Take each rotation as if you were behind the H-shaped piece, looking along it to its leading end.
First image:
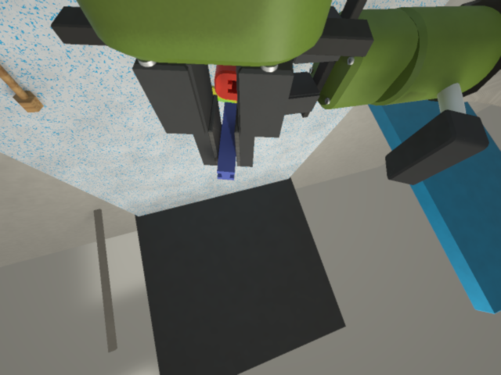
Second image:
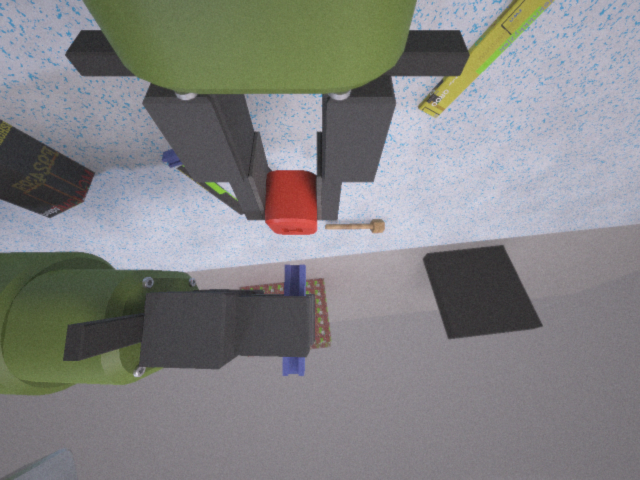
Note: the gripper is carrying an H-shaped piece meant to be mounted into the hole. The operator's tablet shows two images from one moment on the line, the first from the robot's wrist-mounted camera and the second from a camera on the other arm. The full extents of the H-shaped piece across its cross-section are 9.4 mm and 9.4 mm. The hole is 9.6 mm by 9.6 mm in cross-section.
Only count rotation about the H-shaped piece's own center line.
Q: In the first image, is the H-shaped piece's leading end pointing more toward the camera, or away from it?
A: Away

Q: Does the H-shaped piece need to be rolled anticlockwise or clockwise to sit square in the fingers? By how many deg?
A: Anticlockwise, 6°
